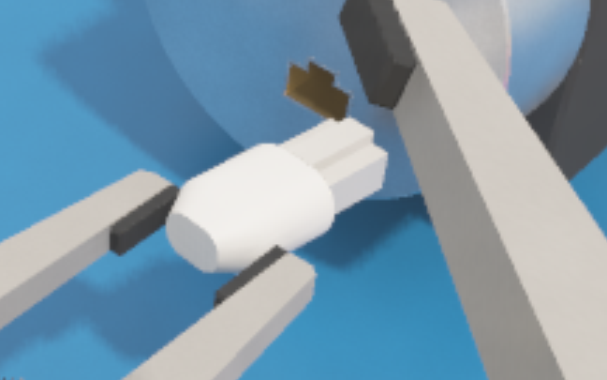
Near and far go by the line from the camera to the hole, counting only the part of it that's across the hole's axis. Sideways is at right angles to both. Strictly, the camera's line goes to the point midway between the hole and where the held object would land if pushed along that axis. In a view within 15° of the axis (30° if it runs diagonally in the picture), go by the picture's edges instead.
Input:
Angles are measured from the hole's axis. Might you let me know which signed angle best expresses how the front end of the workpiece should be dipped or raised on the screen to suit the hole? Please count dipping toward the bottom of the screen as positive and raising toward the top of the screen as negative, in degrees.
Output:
-6°
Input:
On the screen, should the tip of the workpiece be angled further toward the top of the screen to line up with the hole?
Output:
Yes
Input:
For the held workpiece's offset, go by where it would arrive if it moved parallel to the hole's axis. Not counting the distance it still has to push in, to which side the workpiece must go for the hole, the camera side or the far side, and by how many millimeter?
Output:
To the far side, 6 mm.
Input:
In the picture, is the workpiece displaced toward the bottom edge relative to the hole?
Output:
Yes
